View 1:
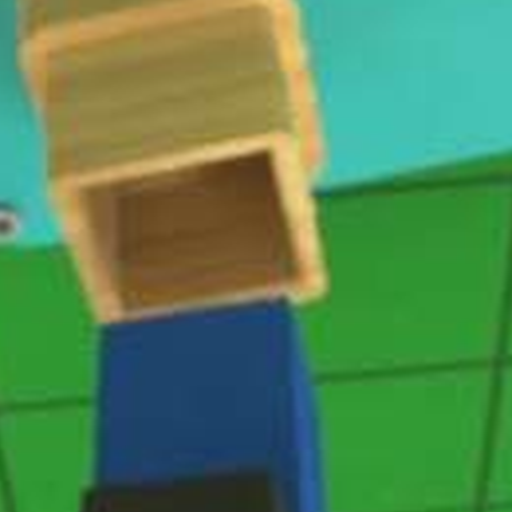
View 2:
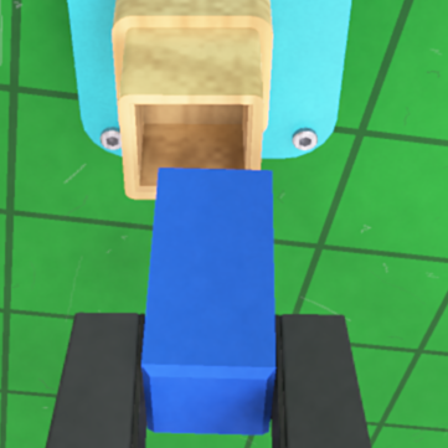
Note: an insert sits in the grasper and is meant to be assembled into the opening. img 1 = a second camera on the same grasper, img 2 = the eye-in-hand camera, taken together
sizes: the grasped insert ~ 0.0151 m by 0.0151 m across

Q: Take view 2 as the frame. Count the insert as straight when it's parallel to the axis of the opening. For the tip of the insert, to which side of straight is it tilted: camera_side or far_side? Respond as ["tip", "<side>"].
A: ["tip", "camera_side"]
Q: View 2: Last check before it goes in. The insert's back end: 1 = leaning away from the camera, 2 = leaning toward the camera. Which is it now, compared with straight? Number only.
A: 1
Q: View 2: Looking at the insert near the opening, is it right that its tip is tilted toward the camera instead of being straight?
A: Yes
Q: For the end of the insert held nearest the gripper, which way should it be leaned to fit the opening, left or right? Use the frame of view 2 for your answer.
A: right
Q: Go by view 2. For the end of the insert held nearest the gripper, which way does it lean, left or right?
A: left
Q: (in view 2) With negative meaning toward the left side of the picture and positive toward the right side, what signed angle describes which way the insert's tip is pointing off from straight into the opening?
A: +1.7°
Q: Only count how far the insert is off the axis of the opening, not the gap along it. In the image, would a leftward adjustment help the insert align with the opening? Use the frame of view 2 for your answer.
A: Yes
